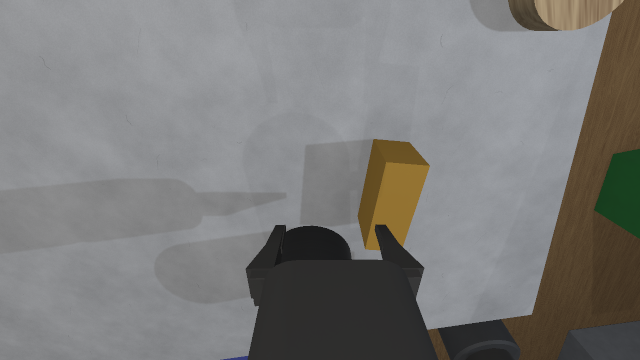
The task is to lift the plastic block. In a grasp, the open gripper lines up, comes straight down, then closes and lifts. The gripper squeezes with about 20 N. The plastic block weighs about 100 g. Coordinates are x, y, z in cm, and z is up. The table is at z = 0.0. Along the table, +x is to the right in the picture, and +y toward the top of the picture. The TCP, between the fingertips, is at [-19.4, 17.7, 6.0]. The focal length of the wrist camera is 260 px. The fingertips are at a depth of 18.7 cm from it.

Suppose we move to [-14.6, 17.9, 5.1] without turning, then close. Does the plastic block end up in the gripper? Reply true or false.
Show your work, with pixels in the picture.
Open fingertips: [351, 217] and [436, 216]
Their height above the table: 5.1 cm
Way in: clear.
Between the pads: nothing. They close 0.5 cm short of it.
Answer: false

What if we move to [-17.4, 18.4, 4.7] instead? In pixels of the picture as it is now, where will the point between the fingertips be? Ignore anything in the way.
[356, 207]

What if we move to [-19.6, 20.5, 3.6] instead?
[327, 177]
